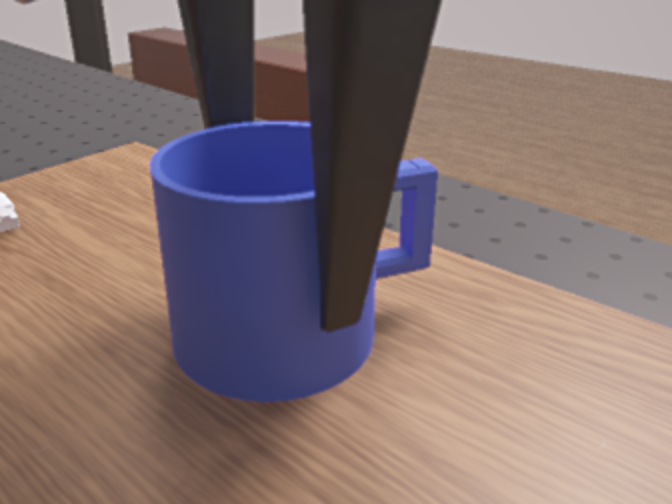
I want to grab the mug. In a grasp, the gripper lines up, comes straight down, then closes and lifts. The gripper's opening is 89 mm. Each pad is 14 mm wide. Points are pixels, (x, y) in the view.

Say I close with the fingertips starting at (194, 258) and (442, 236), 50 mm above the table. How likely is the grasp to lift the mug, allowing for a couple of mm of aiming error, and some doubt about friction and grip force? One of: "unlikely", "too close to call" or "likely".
unlikely
